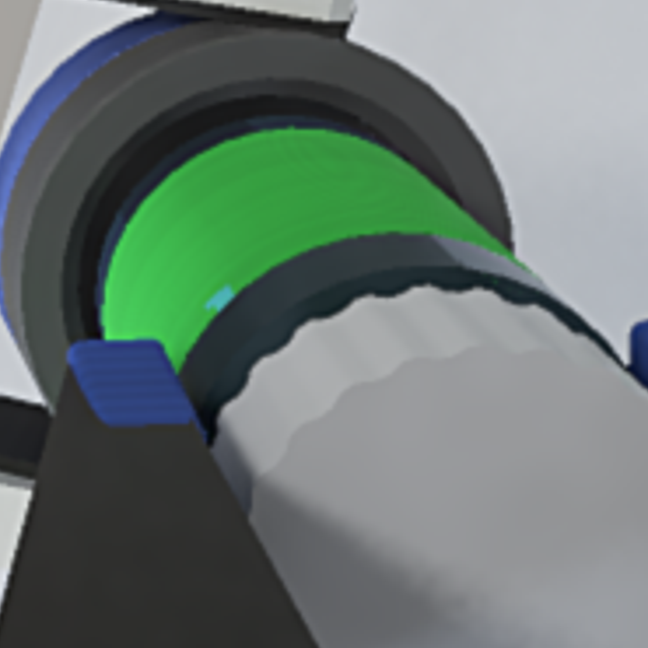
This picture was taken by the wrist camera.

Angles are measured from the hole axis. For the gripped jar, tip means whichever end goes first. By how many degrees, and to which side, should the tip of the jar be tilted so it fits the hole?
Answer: 3.7° to the left
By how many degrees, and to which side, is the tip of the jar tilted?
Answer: 3.7° to the right
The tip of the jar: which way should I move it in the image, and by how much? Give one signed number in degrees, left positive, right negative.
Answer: 3.7°
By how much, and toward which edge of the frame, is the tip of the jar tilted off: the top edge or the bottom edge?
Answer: 2.3° toward the top edge
